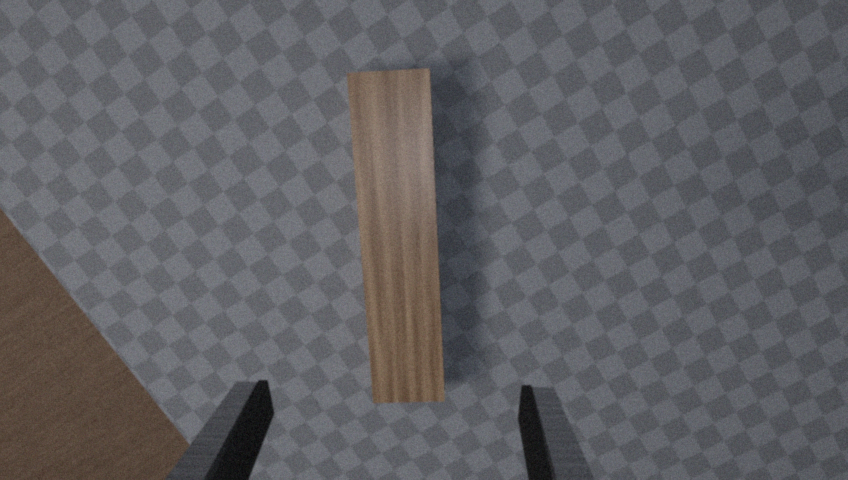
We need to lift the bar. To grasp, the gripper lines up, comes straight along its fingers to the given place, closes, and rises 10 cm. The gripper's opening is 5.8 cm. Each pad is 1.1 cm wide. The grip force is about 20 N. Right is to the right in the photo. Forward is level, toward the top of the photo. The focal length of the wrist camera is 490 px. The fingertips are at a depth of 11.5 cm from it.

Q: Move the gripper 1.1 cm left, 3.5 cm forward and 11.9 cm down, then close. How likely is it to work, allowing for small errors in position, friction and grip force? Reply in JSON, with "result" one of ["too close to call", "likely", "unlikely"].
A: {"result": "likely"}
